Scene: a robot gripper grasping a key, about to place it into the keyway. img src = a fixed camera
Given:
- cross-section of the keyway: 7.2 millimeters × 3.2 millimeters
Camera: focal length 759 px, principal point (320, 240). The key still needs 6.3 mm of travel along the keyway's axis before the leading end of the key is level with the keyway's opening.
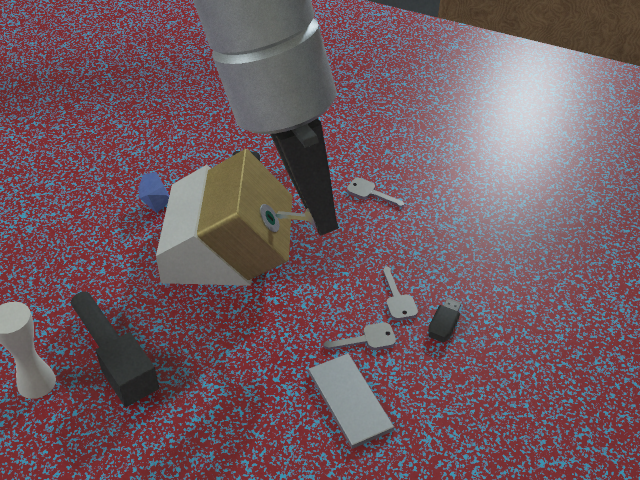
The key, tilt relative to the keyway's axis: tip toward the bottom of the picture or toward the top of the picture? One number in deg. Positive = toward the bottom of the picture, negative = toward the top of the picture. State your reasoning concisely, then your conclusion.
Tip at (276, 214)
30 mm back along its center line: (306, 217)
If it were straight, that would be at (307, 199)
The difference has a component of 16.0 px toward the bottom of the picture
At about 1.28 px/mm, that's 16.0 / 1.28 = 12.5 mm
Its back end leans asin(12.5 / 30) = 25° that way, so its tip points toward the top of the picture
=> -25
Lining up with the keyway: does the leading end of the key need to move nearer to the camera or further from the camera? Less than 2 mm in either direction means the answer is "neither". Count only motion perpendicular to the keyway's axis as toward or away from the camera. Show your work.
Tip at (276, 214), keyway at (270, 217)
Gap along the axis ≈ 6.3 mm
Pushed straight in, it lands at (270, 218)
Its miss has a component of 0.0 px further from the camera
Scale that way ≈ 0.57 px/mm
Offset = 0.0 / 0.57 = 0.0 mm
=> neither
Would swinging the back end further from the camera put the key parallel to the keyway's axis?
yes
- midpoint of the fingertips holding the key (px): (323, 223)
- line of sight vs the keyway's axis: 63°
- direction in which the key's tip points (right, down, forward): [-0.79, -0.10, 0.60]
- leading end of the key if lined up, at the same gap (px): (276, 214)
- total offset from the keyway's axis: 0.2 mm
